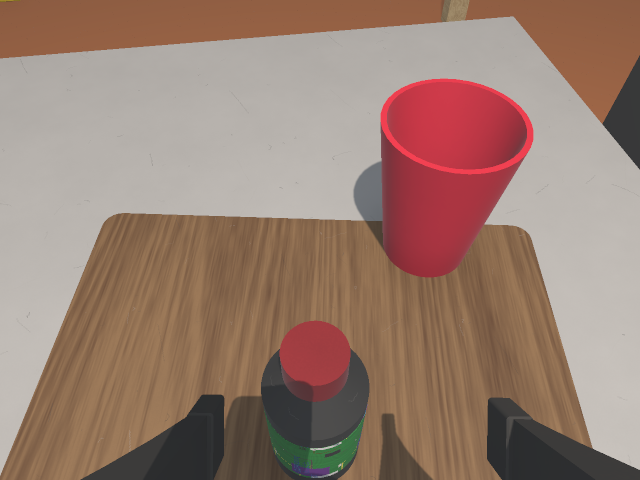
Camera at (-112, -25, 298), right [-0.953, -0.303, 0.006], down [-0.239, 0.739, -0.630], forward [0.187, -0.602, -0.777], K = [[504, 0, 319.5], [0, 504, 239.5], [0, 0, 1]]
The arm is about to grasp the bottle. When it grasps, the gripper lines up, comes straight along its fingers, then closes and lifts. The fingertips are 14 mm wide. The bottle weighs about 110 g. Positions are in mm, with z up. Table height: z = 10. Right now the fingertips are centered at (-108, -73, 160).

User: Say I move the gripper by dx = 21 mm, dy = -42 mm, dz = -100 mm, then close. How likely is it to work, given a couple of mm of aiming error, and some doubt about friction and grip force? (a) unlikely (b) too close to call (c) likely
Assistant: c
